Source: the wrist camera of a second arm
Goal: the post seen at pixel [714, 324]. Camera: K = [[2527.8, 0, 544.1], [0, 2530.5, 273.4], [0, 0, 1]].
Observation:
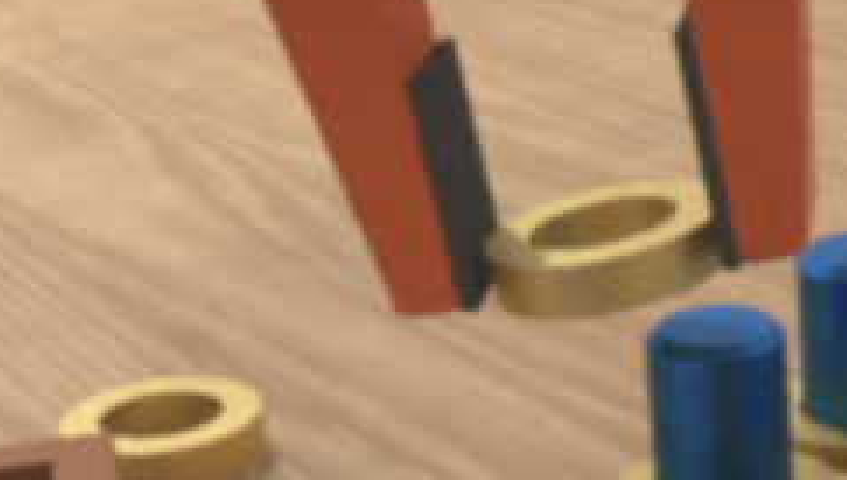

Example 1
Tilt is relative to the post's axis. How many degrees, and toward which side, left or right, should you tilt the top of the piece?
8 degrees, right
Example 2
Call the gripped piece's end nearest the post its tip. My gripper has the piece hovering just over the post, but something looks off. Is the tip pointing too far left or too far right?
Too far right.
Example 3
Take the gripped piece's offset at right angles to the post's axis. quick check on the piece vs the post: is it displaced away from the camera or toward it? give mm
toward the camera, 2.8 mm
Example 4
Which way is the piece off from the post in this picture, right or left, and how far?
Left, 10.2 mm
